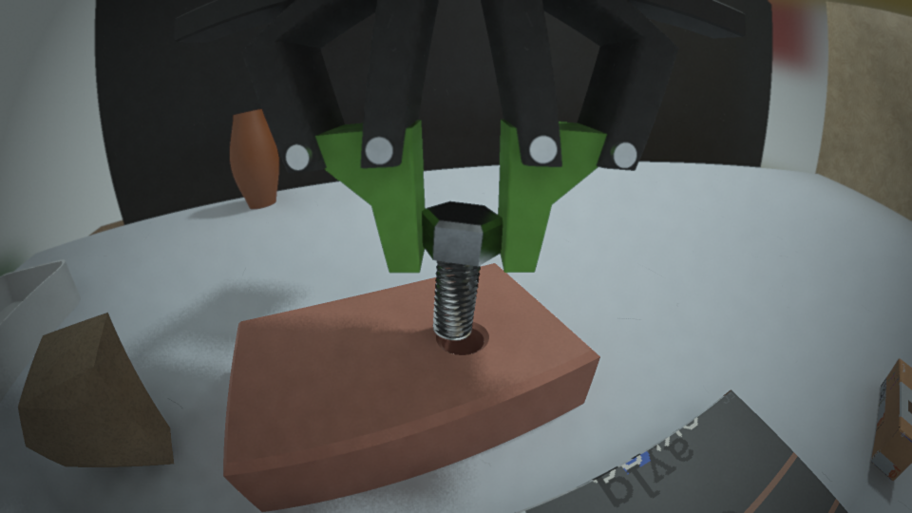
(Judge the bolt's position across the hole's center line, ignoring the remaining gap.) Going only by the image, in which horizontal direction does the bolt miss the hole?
Leftward
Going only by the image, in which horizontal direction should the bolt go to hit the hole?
Rightward
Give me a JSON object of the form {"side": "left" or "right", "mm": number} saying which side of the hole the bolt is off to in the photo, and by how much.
{"side": "left", "mm": 3}
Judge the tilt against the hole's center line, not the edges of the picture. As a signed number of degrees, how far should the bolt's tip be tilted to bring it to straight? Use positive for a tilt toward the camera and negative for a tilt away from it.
-2°
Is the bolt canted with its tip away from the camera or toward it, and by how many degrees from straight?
Tip toward the camera, 2°
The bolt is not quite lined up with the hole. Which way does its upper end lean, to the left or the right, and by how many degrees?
To the right, 6°
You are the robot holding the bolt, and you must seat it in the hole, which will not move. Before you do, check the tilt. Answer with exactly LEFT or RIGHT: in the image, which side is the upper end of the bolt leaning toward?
RIGHT
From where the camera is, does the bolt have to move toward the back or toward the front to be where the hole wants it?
front
